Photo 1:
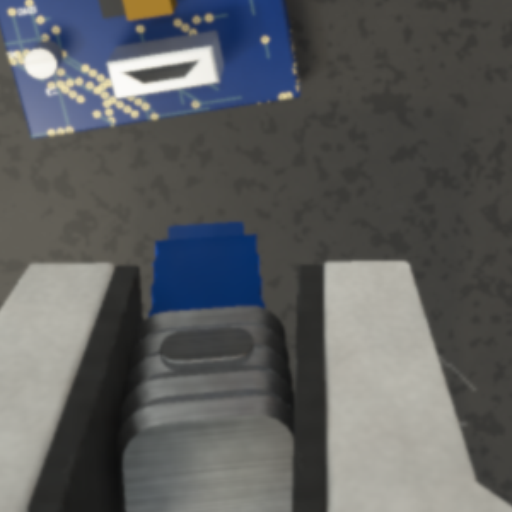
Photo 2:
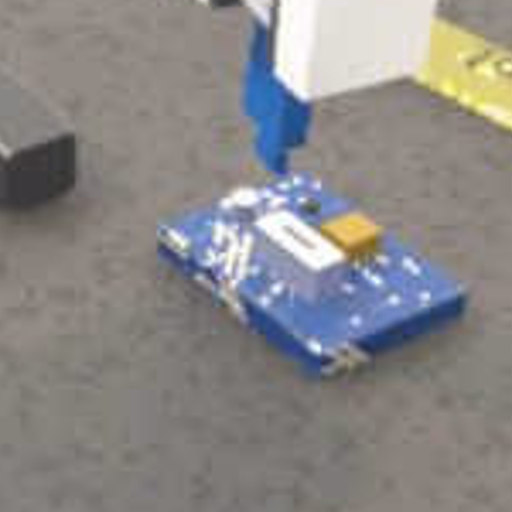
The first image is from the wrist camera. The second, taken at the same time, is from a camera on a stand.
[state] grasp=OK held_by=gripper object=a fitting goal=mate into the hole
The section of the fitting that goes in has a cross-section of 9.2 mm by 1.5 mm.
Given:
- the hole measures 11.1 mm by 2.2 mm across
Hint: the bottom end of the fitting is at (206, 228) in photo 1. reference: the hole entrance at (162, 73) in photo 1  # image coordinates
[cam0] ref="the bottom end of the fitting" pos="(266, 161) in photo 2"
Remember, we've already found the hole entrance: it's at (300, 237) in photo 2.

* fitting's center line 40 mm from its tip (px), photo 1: (210, 463)
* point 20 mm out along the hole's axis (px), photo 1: (137, 132)
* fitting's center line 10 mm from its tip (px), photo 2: (276, 105)
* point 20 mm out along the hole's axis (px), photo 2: (310, 126)
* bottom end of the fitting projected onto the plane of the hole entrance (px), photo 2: (257, 283)
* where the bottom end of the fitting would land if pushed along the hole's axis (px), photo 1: (222, 152)

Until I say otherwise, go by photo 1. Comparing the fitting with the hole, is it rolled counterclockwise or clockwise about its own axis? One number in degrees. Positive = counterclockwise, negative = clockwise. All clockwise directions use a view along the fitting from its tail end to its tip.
-9

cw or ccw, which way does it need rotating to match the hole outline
ccw

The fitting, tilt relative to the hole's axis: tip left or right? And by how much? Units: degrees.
left, 6°

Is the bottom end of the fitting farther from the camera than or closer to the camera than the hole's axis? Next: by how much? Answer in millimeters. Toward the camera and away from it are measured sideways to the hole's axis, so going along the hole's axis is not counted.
farther, 9.1 mm

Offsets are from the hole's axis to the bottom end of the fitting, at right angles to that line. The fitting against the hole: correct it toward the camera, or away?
toward the camera

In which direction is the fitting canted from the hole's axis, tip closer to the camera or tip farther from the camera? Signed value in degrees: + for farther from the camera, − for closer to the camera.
3
